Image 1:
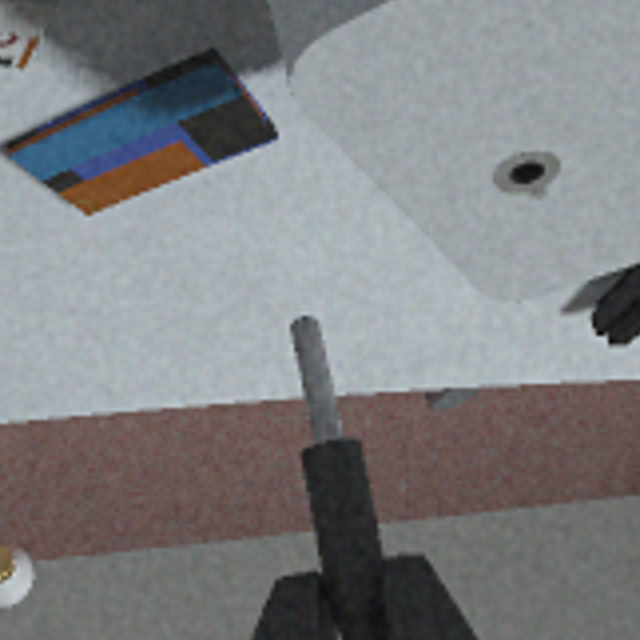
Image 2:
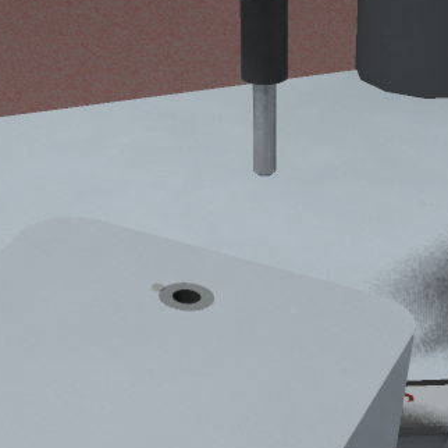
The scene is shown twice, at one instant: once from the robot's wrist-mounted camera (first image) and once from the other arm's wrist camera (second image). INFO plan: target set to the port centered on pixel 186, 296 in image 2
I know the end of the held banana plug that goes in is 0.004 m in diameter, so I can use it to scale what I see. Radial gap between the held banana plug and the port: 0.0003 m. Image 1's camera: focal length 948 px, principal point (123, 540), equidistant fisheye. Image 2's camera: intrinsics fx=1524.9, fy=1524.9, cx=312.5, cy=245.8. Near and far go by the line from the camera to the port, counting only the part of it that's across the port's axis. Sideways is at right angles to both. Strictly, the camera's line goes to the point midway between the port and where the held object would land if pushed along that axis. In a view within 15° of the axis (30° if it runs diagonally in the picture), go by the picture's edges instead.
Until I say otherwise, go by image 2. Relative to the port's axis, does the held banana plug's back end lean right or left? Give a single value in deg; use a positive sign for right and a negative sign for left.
-5
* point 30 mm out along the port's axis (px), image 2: (200, 124)
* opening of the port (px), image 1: (526, 172)
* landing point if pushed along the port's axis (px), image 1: (295, 273)
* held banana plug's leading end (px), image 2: (264, 173)

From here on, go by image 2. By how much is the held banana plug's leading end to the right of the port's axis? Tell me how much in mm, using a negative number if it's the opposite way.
11
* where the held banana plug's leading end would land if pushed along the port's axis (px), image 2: (260, 210)
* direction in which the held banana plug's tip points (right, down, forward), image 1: [-0.14, -0.97, 0.21]
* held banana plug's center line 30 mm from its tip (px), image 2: (264, 9)

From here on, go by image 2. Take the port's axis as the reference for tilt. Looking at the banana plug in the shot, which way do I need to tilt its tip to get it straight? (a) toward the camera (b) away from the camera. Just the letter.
b

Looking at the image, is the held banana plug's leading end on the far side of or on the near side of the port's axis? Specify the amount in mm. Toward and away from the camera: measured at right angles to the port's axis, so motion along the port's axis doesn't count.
far side, 33 mm
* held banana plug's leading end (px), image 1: (303, 320)
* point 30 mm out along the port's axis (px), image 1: (592, 395)
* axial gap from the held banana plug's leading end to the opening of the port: 7 mm
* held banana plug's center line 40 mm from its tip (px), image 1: (362, 619)
